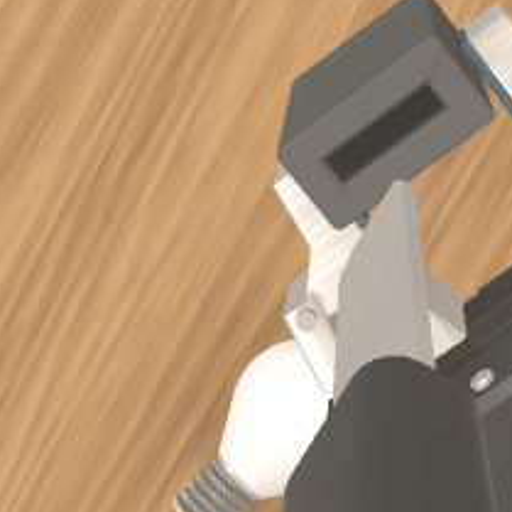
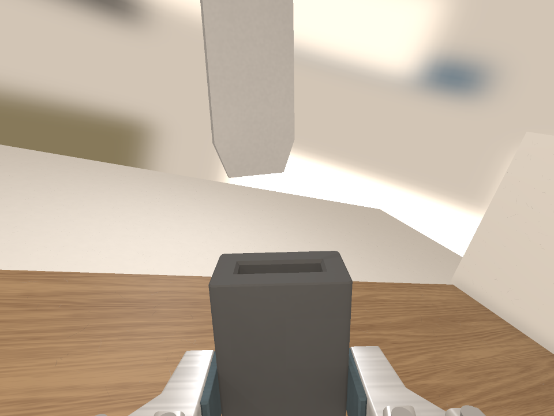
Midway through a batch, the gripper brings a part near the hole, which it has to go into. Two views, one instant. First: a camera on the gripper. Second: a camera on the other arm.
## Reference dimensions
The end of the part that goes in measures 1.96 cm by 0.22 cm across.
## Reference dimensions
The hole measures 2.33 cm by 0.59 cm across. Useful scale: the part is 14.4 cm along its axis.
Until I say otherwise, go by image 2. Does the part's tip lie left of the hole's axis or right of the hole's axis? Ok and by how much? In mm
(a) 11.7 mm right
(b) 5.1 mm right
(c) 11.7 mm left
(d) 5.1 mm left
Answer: d

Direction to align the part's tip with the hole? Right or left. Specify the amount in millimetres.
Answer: Right, 5.1 mm

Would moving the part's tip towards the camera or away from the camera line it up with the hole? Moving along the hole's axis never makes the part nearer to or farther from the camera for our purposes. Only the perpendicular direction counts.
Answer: Away

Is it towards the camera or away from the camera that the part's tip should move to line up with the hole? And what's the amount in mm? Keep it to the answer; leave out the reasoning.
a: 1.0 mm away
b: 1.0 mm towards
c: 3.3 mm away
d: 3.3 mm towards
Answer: c

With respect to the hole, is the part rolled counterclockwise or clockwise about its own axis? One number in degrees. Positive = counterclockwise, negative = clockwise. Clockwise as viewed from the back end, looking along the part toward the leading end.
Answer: +23

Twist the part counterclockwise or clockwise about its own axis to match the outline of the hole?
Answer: Clockwise

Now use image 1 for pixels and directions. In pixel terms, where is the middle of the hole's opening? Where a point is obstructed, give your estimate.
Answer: (385, 135)

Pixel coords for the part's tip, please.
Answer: (375, 217)

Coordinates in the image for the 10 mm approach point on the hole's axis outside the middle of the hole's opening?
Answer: (386, 152)

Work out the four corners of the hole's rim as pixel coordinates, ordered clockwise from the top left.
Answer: (324, 161), (427, 84), (447, 110), (344, 185)

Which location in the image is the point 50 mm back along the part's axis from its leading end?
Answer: (379, 358)

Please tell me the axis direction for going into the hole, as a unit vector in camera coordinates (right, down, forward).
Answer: [-0.03, -0.23, 0.97]

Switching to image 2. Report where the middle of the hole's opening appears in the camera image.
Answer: (279, 266)

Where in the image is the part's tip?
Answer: (256, 174)

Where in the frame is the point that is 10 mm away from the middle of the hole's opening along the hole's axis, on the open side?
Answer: (279, 232)

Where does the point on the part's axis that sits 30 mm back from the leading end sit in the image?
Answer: (250, 35)

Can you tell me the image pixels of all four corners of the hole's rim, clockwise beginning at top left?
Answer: (239, 262), (320, 260), (323, 270), (236, 272)

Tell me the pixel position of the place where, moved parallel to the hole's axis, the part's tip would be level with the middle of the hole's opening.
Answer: (261, 272)

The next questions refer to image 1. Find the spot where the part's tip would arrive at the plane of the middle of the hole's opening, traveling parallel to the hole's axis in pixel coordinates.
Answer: (374, 166)
